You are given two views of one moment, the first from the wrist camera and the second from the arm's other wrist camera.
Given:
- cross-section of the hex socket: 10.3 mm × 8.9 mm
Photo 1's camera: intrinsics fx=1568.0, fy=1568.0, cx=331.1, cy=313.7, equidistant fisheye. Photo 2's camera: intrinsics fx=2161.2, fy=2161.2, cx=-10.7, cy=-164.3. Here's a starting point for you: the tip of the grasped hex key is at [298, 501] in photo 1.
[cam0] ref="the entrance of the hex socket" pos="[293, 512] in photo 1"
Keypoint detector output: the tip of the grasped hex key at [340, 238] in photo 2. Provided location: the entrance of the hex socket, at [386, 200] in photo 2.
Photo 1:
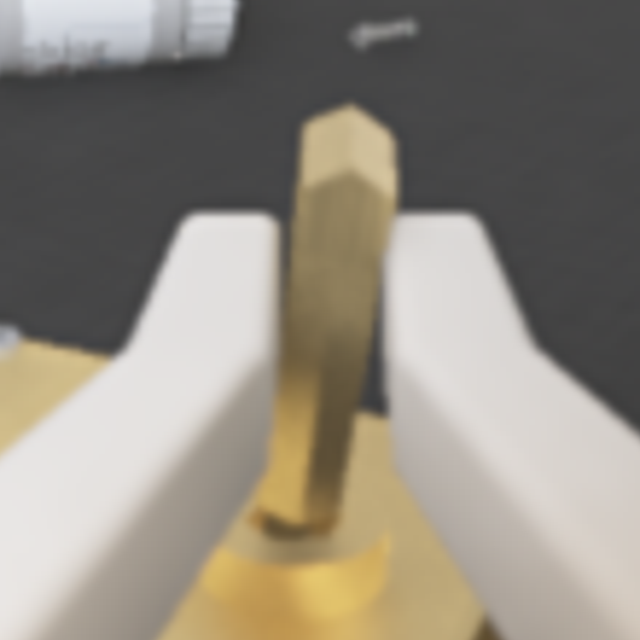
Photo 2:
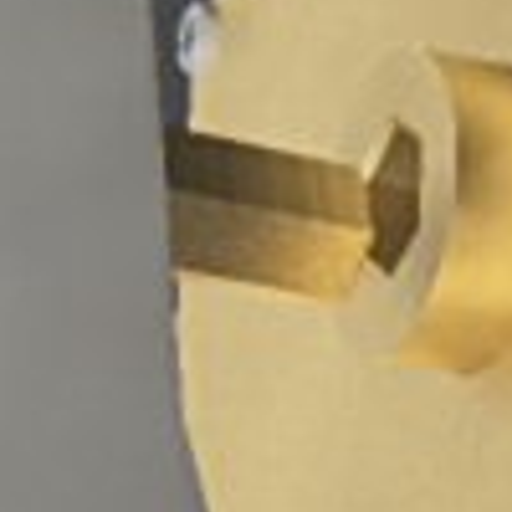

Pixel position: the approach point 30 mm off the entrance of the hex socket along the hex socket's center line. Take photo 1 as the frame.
[301, 243]
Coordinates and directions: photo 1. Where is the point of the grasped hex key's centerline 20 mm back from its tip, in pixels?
[325, 325]
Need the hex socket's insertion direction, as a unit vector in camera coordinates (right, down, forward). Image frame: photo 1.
[-0.04, 0.91, 0.42]
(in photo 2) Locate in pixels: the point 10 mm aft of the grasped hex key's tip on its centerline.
[196, 207]
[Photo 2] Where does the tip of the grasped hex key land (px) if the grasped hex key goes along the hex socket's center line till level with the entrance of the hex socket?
[397, 248]
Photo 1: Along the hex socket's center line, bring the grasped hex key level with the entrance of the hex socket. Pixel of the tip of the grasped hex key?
[297, 534]
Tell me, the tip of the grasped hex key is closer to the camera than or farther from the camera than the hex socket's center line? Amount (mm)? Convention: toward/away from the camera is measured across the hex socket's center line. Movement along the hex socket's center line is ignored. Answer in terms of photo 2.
2.9 mm closer
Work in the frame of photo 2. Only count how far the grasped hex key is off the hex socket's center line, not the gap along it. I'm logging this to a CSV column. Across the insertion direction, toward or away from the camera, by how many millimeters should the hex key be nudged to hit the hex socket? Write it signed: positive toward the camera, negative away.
-2.9
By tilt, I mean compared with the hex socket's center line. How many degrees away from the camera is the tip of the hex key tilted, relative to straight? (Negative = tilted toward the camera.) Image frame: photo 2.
6°
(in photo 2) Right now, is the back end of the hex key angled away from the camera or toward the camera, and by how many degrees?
Toward the camera, 6 degrees
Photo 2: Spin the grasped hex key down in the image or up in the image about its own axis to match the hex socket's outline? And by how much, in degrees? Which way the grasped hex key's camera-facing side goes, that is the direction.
21° down
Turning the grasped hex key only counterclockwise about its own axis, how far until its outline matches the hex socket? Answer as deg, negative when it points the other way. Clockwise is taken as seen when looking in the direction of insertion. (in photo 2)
-21
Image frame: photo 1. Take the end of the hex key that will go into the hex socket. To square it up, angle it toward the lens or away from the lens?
Toward the lens
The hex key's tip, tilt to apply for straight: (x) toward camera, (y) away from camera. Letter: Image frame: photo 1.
x
